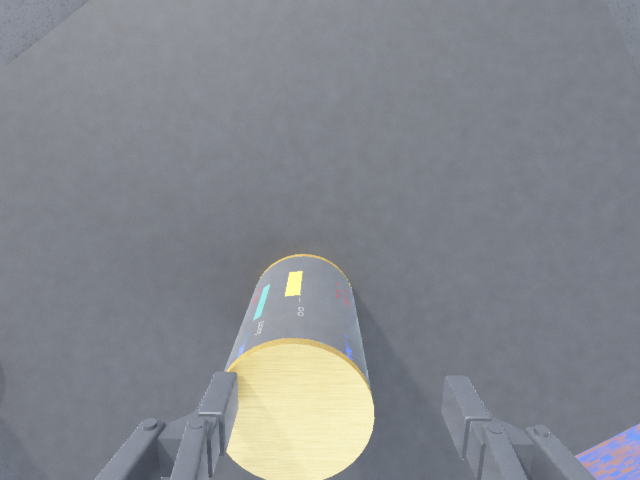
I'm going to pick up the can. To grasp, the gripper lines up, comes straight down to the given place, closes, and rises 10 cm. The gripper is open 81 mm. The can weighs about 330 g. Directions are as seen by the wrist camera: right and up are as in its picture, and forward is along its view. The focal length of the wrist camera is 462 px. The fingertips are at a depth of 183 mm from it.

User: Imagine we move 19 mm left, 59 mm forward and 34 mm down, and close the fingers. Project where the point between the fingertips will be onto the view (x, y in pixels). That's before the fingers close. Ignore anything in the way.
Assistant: (300, 421)

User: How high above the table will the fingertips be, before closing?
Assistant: 77 mm

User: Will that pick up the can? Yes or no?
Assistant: No
